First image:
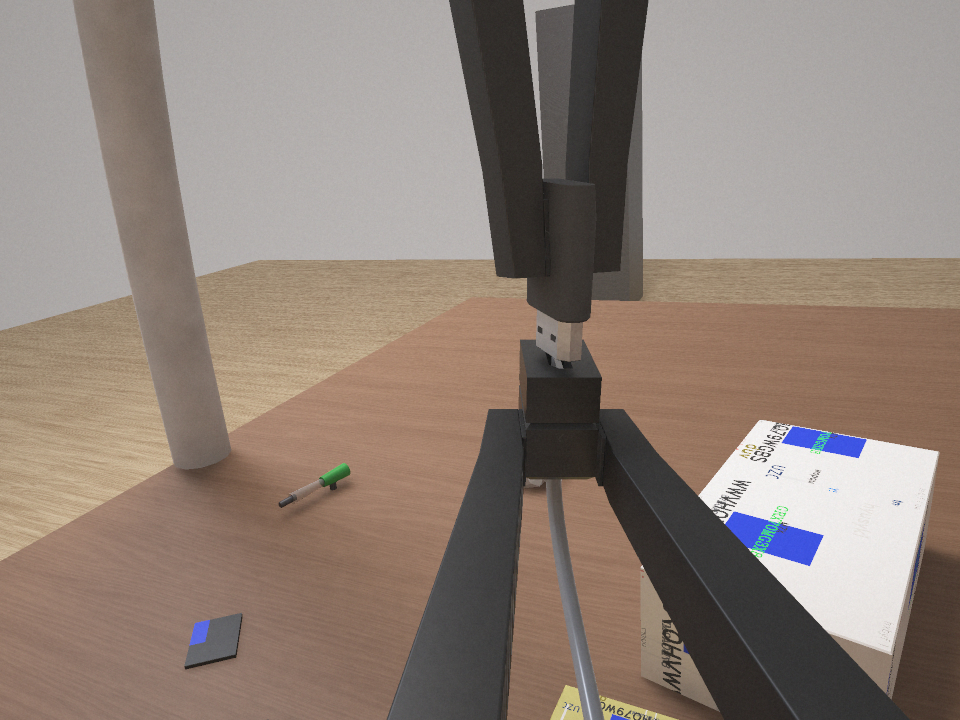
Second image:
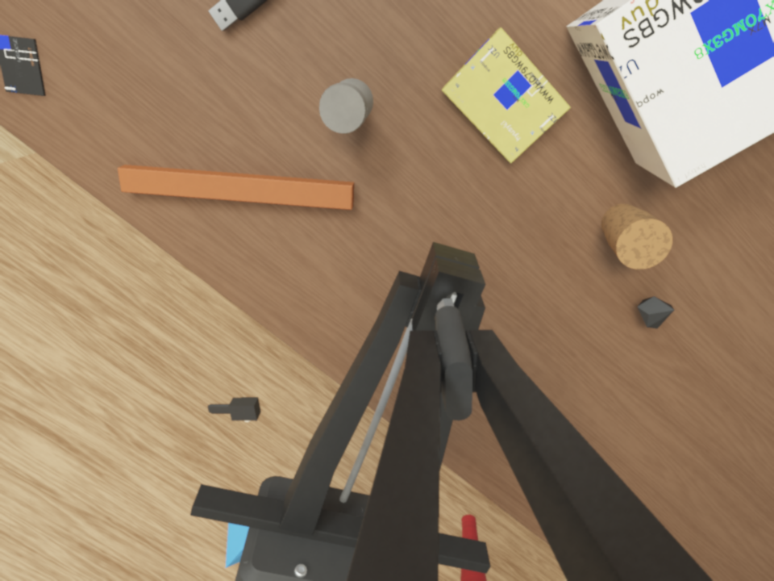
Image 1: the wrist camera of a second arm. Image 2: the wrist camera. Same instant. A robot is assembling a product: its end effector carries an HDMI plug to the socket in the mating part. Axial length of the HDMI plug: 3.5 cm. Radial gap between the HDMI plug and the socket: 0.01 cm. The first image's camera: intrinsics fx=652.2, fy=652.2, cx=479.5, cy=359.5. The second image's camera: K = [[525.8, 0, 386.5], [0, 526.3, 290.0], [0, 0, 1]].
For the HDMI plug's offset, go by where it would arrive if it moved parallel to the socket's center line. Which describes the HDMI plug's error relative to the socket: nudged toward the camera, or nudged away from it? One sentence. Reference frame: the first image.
It's nudged toward the camera.
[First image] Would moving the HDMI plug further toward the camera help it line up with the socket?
No
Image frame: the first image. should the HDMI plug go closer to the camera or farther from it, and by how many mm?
farther from the camera, 1.6 mm
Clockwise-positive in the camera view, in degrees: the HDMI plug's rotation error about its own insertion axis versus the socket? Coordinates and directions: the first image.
-21°
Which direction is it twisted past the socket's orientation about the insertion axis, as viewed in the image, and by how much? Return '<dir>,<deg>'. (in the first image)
counterclockwise,21
